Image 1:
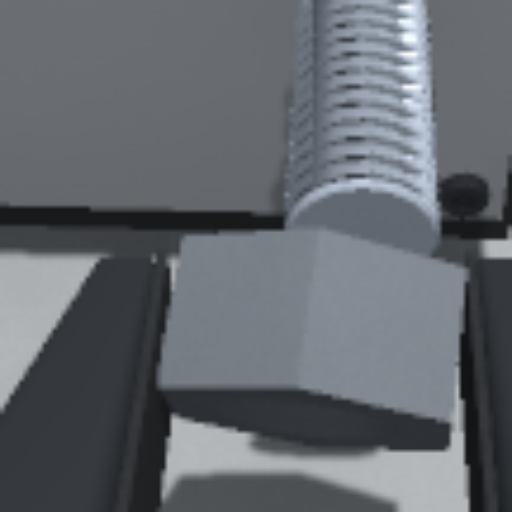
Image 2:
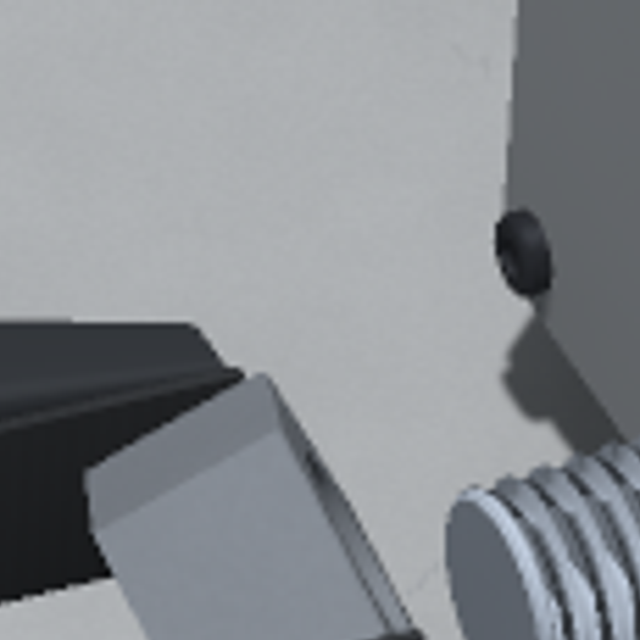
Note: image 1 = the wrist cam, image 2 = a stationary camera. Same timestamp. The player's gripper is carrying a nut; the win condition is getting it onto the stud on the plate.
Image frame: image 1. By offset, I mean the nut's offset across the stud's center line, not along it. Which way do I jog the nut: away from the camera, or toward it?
away
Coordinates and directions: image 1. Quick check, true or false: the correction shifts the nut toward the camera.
False
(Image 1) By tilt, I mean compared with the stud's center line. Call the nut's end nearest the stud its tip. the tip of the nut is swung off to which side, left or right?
right
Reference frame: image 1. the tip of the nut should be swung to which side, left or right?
left
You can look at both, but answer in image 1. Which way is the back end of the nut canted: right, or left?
It's canted left.
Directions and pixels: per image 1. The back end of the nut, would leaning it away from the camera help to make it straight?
No
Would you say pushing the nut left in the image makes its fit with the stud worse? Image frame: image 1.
Yes
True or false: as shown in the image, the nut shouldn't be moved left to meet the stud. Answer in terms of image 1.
True
